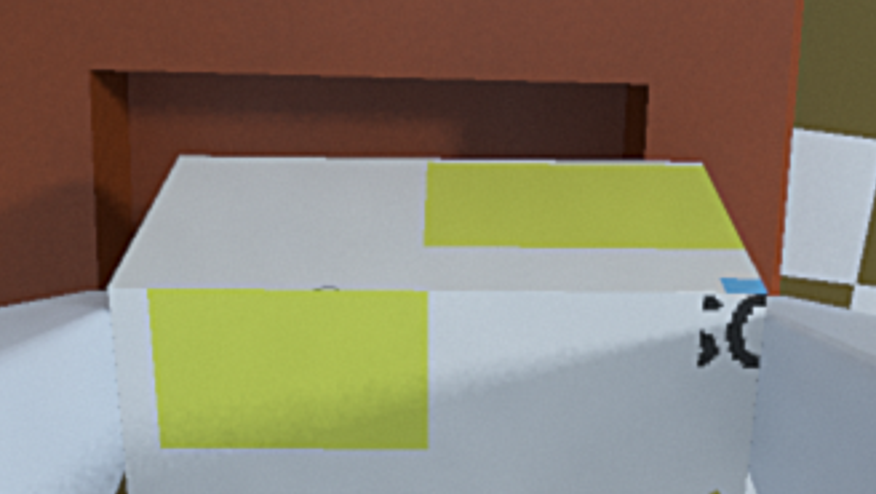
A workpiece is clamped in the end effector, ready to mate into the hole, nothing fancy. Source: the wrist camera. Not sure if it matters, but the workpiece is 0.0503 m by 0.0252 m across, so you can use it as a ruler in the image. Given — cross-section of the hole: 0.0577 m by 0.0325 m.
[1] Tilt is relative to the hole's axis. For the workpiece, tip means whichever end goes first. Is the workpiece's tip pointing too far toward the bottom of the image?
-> No
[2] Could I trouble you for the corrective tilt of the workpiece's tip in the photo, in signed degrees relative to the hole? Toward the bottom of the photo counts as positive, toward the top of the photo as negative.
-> +9.2°
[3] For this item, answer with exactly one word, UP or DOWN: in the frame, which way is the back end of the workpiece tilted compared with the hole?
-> DOWN
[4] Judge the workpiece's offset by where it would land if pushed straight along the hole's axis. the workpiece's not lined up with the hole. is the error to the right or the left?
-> to the right
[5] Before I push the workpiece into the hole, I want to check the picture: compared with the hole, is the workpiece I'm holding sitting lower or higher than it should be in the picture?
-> lower
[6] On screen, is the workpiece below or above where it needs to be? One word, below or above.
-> below
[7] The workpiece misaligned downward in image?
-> Yes
